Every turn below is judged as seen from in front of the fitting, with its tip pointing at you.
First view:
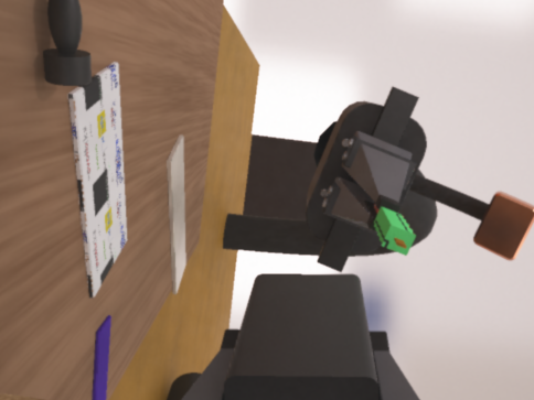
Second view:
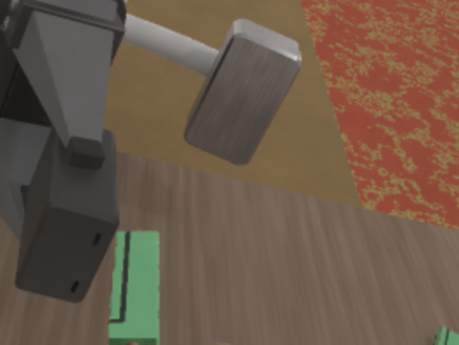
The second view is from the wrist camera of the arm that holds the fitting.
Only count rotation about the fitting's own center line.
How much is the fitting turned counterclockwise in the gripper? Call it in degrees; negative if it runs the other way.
0
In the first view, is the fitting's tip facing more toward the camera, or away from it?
Toward
